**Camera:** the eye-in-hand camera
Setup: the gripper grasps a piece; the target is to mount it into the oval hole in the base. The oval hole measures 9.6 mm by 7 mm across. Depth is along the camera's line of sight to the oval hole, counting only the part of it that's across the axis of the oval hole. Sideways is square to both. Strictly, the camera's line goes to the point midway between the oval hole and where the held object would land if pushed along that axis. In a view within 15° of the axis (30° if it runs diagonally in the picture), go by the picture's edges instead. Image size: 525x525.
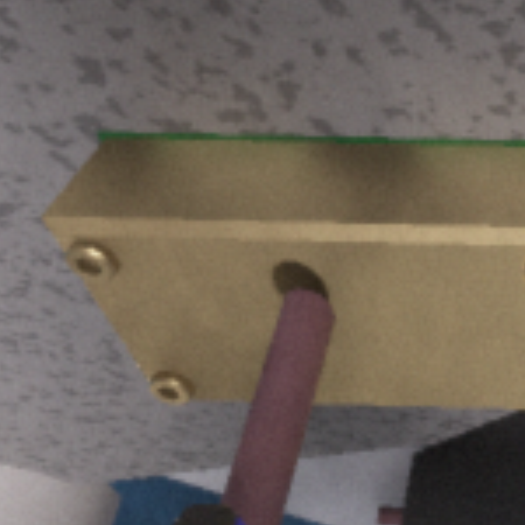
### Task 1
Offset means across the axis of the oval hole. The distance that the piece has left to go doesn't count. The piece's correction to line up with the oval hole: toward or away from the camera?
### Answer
Away

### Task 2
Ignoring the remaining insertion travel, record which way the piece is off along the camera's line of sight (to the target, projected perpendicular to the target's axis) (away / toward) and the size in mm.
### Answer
Toward, 1.6 mm

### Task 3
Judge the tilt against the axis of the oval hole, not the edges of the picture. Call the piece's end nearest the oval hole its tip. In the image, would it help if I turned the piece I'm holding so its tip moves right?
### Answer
Yes

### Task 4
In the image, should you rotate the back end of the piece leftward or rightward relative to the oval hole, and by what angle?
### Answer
Leftward, 6°

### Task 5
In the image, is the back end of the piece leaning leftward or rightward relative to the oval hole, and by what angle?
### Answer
Rightward, 6°

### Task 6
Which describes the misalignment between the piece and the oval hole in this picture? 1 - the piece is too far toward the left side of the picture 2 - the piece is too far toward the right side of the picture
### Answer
2

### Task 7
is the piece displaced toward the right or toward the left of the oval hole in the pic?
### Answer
toward the right

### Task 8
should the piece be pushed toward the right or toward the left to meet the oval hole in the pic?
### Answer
toward the left

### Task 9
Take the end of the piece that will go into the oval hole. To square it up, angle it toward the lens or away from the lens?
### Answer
Away from the lens

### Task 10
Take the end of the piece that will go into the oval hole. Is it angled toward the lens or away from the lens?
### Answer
Toward the lens
